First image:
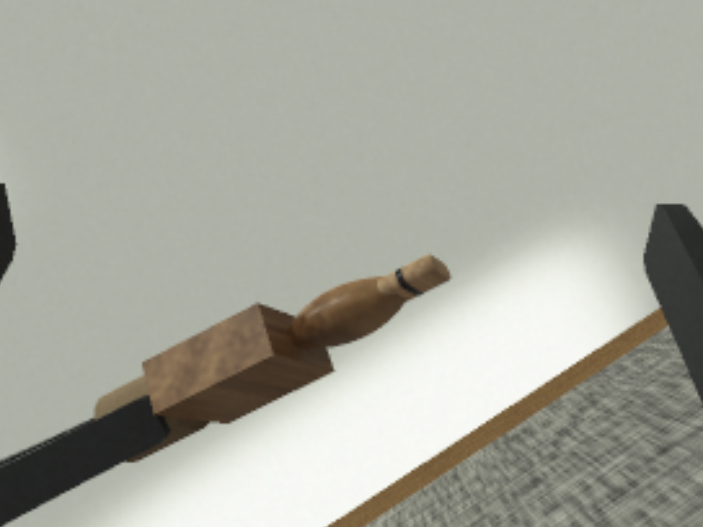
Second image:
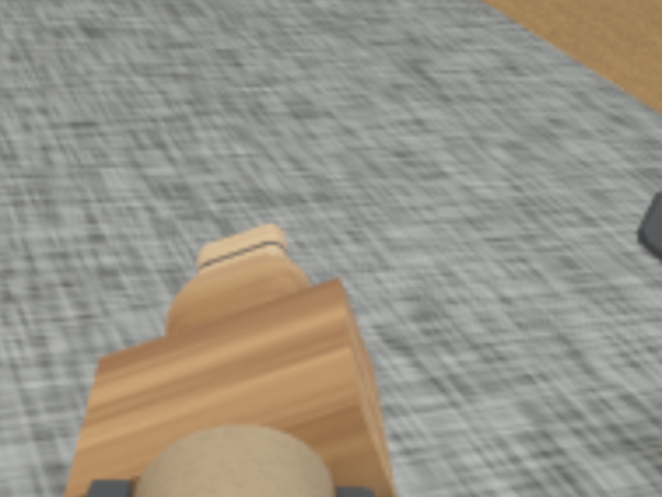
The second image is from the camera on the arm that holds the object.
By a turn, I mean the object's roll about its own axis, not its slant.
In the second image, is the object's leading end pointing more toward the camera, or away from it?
Away
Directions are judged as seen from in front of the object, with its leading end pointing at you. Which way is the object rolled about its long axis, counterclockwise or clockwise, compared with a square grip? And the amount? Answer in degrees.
Clockwise, 23°
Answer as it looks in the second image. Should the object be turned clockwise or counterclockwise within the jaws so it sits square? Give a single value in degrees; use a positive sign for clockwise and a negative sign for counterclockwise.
+23
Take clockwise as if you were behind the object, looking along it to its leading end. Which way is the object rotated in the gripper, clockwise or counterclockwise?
Counterclockwise
